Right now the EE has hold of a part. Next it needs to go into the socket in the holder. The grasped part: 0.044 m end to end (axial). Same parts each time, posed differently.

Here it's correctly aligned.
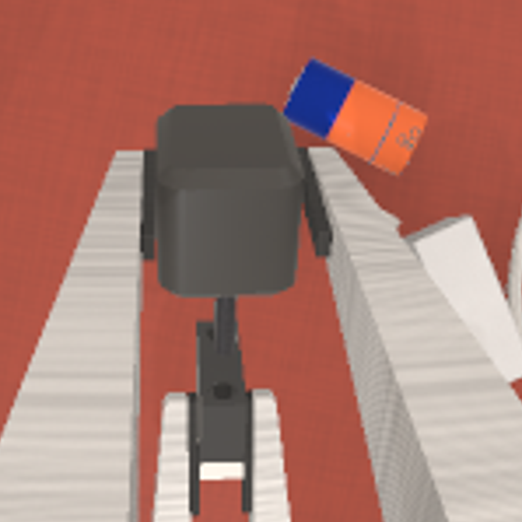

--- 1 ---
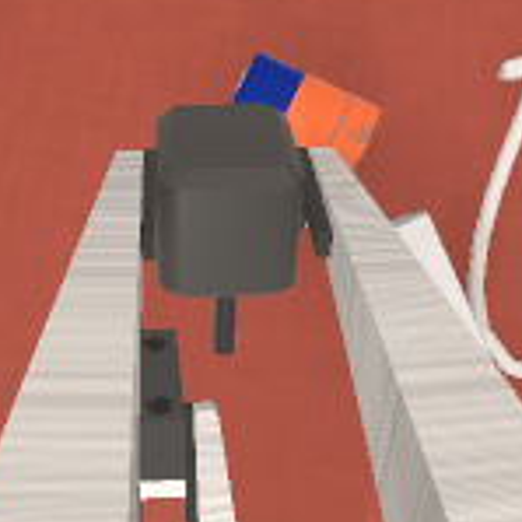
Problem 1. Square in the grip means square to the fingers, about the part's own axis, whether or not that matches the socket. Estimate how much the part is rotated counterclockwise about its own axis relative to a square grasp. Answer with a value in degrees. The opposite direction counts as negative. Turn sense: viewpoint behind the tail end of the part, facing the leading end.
0.0

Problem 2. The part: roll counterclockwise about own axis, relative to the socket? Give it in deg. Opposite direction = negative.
-2.6

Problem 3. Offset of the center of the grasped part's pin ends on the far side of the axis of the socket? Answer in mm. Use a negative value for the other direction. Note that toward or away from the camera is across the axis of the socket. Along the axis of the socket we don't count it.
10.7

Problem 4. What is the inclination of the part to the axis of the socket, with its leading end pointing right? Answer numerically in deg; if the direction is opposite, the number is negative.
0.0

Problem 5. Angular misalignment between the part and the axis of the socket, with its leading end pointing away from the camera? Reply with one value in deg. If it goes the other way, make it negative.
0.0

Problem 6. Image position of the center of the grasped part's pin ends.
(221, 321)

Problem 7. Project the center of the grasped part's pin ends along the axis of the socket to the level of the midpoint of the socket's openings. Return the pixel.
(220, 339)

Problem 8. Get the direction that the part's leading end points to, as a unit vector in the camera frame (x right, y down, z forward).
[-0.01, 0.91, 0.41]

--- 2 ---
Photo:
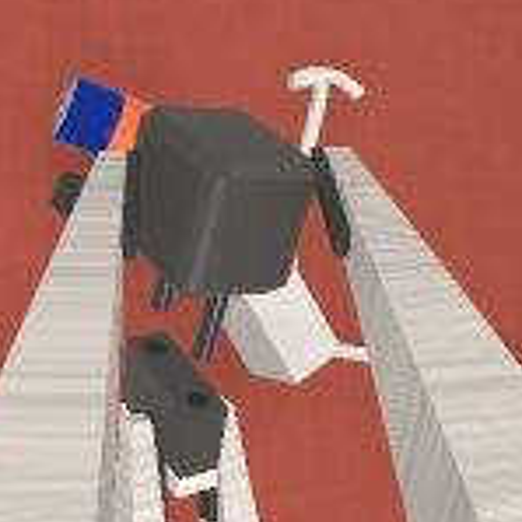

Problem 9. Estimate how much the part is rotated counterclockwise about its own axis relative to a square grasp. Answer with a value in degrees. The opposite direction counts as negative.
25.7

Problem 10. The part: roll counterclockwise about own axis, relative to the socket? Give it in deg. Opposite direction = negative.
-1.5

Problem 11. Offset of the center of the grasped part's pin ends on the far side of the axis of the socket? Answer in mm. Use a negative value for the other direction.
0.2

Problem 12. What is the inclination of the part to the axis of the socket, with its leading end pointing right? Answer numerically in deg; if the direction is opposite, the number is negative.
-6.4

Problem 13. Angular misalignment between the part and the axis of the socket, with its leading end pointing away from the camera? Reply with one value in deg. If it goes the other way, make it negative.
-5.0

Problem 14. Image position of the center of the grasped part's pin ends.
(179, 332)

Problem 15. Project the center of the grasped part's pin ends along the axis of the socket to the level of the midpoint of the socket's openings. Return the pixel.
(174, 371)

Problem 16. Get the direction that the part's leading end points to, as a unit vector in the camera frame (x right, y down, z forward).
[-0.22, 0.94, 0.26]

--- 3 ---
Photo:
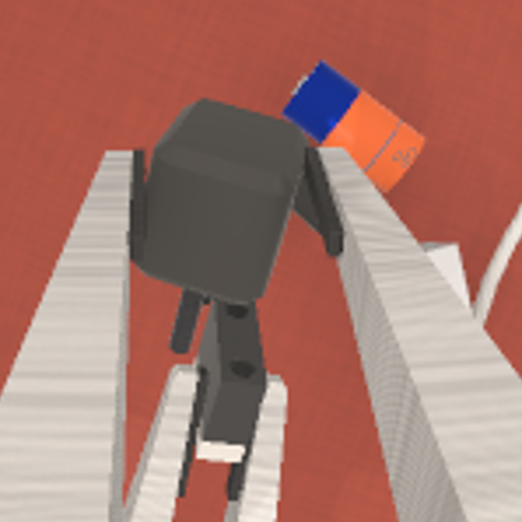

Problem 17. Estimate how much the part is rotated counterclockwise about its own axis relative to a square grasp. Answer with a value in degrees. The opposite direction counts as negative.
-15.7

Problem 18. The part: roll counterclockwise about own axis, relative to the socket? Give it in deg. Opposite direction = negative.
-16.3

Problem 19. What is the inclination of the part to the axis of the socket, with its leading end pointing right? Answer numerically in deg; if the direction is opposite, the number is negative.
0.7

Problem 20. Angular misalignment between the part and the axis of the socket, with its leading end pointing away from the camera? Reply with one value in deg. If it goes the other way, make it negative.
-2.9

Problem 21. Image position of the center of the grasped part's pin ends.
(190, 324)

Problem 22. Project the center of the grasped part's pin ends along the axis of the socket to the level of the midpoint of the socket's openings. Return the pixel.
(189, 326)

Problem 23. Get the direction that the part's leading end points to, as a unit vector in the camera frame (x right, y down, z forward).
[-0.21, 0.92, 0.35]

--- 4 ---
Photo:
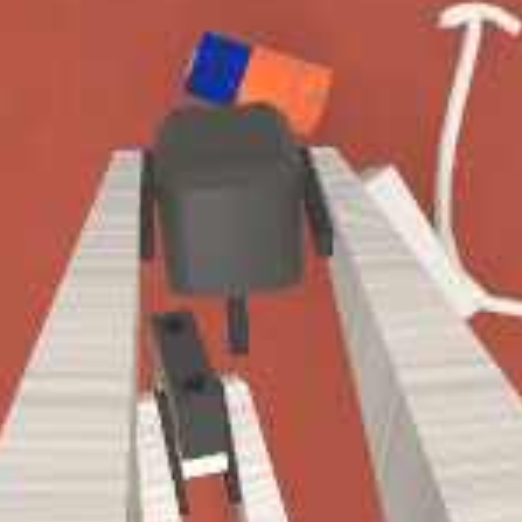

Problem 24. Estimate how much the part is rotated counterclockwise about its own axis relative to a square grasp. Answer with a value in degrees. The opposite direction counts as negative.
-0.1

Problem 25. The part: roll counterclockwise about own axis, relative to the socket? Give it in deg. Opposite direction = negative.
-10.8

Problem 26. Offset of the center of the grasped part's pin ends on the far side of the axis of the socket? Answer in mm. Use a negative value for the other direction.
4.5

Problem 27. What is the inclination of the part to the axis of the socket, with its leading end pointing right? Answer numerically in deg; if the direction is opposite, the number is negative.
0.3

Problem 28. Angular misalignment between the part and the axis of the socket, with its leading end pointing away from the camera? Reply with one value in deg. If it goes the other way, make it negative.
-2.3

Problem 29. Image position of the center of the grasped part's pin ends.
(236, 322)

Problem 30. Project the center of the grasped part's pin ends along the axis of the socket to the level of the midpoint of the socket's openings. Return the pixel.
(236, 335)

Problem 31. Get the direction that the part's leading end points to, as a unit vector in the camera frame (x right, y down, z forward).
[0.07, 0.92, 0.39]

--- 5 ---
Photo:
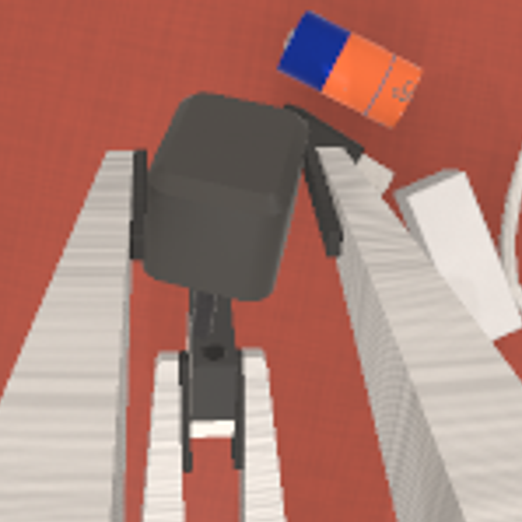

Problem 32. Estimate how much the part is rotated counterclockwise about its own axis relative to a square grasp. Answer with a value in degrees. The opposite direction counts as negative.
-16.2

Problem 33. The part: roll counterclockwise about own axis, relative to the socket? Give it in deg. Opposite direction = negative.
-16.0

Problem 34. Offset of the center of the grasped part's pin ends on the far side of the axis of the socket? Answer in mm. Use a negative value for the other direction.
0.0

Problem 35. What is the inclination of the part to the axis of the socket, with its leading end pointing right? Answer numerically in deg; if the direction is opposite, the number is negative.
-4.1

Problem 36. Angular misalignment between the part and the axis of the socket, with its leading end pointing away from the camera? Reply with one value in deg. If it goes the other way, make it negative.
6.8

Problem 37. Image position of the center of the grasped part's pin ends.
(211, 299)

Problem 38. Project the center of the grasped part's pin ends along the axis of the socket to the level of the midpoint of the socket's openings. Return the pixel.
(211, 321)

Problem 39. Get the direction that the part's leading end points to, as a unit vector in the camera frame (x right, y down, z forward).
[-0.08, 0.82, 0.57]

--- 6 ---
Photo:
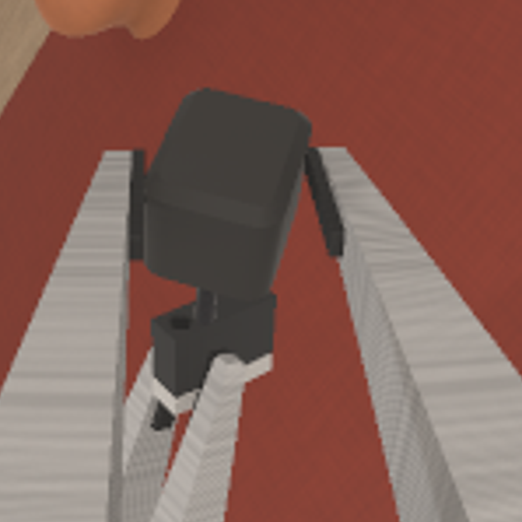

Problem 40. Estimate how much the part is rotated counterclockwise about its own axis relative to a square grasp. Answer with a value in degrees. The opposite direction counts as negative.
-19.3

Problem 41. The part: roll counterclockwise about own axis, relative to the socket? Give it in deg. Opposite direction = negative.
37.6

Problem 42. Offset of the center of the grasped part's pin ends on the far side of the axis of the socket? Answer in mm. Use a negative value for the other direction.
-2.1

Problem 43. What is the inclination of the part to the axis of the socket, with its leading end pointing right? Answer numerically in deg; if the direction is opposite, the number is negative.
-2.7

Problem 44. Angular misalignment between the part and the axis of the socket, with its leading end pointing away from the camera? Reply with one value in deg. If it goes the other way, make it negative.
18.0

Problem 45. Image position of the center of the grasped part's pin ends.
(217, 283)

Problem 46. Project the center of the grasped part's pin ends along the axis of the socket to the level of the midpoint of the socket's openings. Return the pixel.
(216, 313)

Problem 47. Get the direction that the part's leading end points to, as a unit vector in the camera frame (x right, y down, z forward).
[-0.04, 0.74, 0.67]

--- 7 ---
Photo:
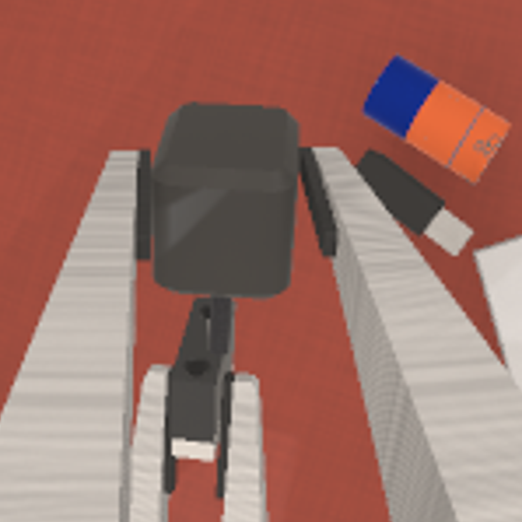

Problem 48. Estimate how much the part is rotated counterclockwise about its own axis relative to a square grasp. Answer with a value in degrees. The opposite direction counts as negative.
-8.7

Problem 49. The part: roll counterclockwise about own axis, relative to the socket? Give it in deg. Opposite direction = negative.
3.3

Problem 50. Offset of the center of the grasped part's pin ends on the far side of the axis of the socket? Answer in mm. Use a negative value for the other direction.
-0.4

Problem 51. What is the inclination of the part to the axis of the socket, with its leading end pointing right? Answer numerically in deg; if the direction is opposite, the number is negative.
0.0

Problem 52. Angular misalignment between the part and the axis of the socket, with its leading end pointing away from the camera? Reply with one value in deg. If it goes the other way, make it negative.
0.0

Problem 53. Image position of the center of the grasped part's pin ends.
(223, 321)

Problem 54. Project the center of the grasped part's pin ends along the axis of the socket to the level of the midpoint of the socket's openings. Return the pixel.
(223, 339)

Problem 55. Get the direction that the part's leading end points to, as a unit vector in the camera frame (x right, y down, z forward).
[-0.01, 0.91, 0.41]
